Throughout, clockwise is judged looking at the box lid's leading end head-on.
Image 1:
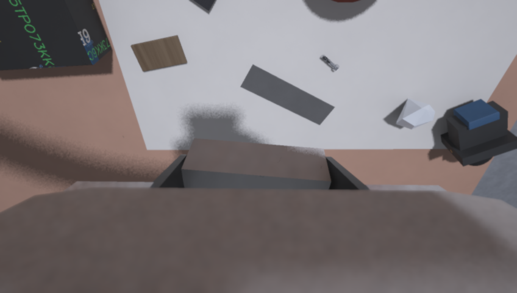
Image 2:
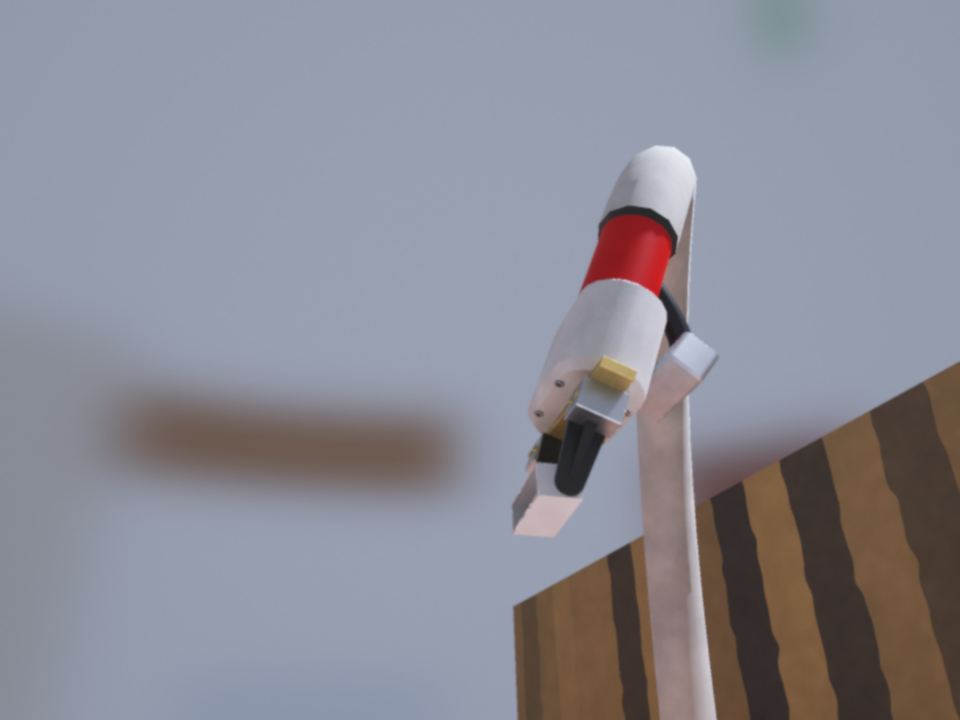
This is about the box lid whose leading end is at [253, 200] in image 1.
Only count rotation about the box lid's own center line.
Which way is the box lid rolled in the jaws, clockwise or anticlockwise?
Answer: Anticlockwise
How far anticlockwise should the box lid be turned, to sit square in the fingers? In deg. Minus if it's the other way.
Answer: -4
